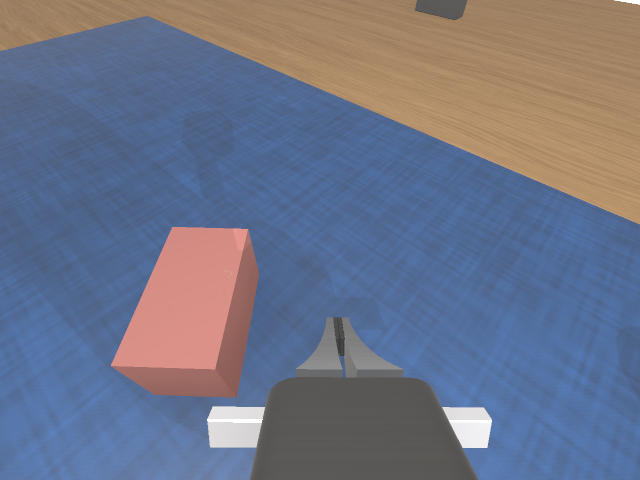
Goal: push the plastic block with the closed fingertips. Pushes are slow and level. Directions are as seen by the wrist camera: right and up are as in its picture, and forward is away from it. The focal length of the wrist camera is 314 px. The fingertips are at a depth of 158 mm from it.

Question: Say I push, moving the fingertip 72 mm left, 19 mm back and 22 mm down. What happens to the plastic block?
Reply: It slides, and turns clockwise by about 40° (seen from above).
